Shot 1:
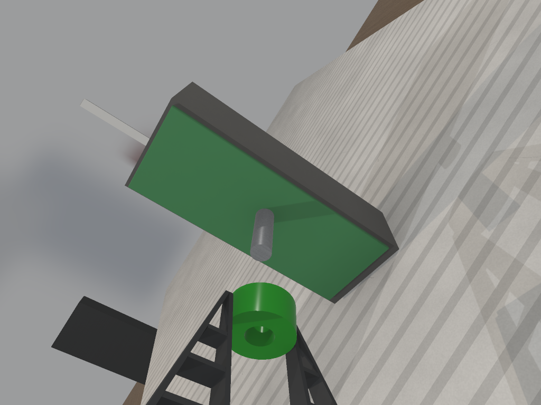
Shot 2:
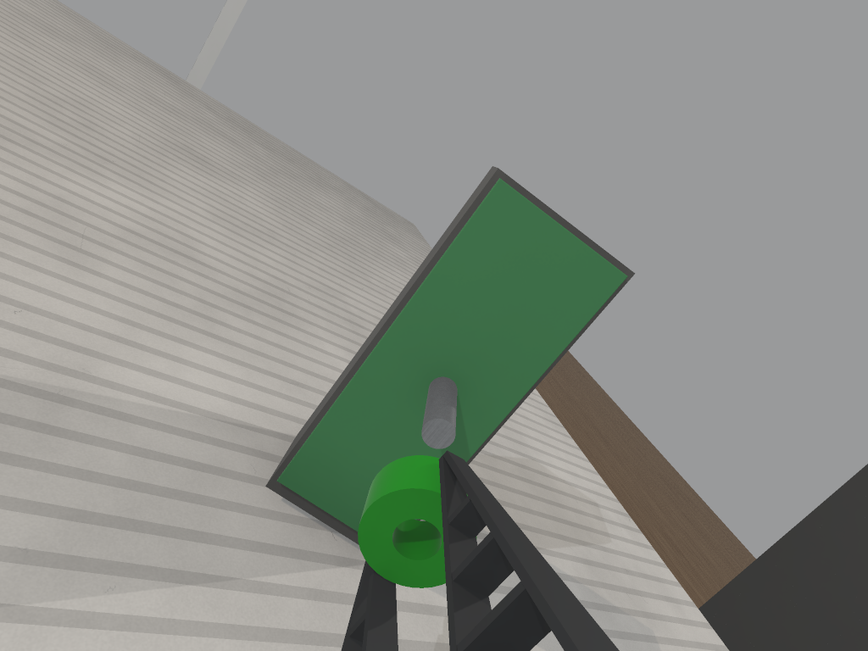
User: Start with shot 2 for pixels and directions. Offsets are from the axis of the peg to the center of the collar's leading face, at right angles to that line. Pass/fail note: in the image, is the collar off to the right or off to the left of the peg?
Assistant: Off to the left
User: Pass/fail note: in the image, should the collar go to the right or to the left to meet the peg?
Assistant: To the right
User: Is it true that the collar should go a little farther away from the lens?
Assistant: No
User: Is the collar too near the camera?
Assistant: No
